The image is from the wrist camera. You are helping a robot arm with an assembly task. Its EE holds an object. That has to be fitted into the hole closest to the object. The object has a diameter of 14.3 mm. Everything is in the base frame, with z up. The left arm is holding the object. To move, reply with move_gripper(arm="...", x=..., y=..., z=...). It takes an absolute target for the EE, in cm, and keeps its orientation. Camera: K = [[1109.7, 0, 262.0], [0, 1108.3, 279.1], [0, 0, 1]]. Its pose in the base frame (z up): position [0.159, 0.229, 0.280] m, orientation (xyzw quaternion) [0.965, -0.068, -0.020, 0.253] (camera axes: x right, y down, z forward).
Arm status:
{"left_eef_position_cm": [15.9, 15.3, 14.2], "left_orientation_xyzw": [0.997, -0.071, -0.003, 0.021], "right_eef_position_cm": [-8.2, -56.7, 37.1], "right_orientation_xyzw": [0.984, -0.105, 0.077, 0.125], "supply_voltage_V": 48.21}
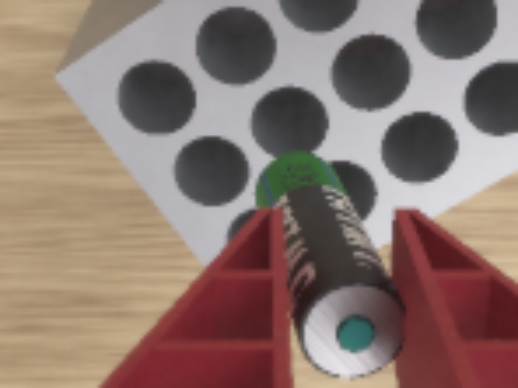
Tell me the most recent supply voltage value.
48.21 V

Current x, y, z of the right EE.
[-8.2, -56.7, 37.1]
